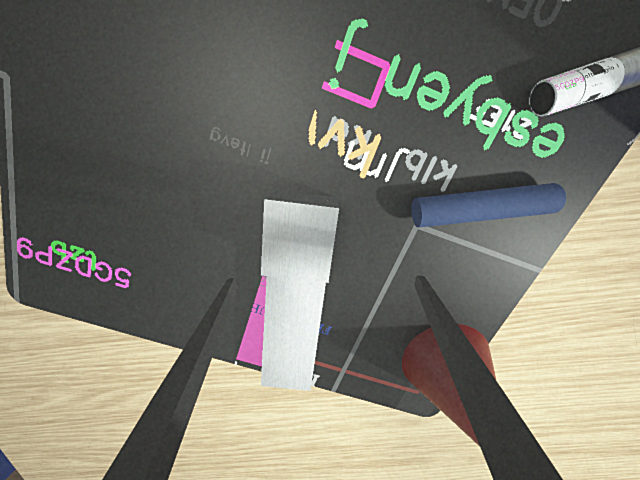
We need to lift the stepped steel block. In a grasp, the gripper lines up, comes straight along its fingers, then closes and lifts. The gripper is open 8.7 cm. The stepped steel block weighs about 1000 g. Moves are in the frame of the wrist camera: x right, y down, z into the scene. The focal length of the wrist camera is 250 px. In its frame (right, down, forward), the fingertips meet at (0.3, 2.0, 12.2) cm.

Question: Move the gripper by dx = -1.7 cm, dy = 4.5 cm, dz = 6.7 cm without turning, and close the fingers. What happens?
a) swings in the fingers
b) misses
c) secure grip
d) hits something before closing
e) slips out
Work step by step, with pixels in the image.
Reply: Open fingertips: (243, 327) and (359, 325)
Their height above the table: 0.8 cm
Way in: clear.
The fingers overlap it by 1.1 cm from their tips.
Width at the pads: 3.9 cm
Once gripped, the pads press on it about 5° from head-on.
Weight: about 1000 g
Center of mass: (295, 287)
That's more twist than the pads can resist.
Answer: a

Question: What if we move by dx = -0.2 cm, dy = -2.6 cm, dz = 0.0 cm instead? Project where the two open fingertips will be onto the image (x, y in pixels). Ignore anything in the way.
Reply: (232, 229) and (412, 226)

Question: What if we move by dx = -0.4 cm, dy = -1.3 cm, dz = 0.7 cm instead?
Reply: (233, 255) and (402, 253)

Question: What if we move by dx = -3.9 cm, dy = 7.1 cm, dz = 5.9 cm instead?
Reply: (210, 366) and (329, 365)

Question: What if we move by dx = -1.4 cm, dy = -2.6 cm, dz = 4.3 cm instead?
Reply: (236, 231) and (368, 229)

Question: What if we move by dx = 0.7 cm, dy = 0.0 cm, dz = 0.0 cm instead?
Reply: (251, 282) and (430, 280)

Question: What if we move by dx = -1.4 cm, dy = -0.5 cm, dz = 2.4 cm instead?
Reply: (226, 267) and (375, 264)

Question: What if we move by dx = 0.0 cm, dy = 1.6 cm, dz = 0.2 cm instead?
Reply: (237, 312) and (413, 310)
